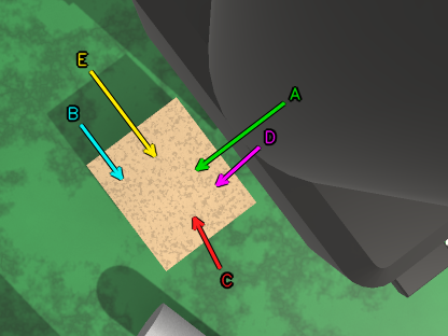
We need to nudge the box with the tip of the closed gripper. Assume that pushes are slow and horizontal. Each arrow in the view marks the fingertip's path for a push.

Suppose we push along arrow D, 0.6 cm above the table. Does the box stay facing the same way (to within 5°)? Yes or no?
No
